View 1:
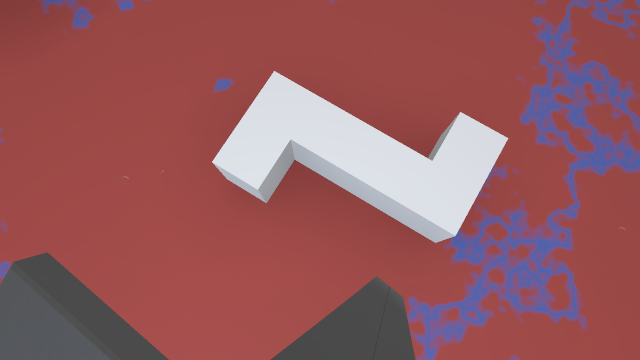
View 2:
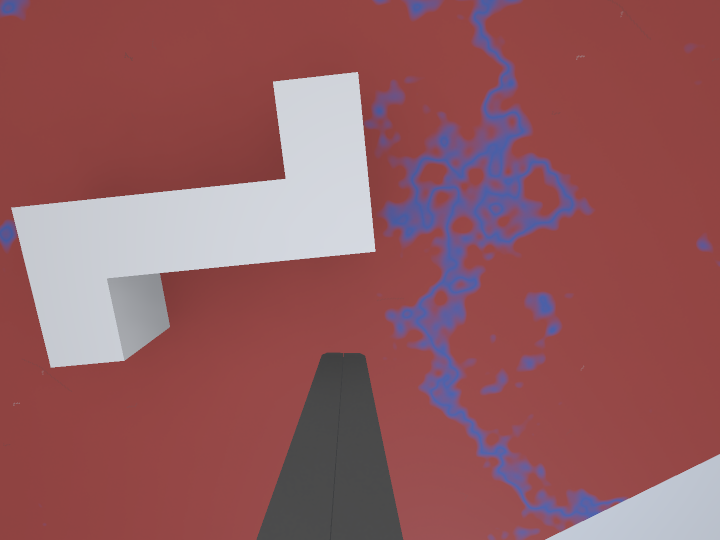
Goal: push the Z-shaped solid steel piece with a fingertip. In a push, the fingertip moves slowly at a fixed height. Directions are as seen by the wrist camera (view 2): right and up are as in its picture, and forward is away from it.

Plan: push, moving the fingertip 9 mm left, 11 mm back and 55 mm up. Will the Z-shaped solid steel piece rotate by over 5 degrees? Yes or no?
Yes

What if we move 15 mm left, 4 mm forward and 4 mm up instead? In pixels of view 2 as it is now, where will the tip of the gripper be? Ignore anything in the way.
(293, 344)

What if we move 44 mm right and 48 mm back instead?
(594, 416)

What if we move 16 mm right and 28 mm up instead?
(402, 259)

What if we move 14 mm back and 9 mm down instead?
(341, 406)

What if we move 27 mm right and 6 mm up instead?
(441, 337)
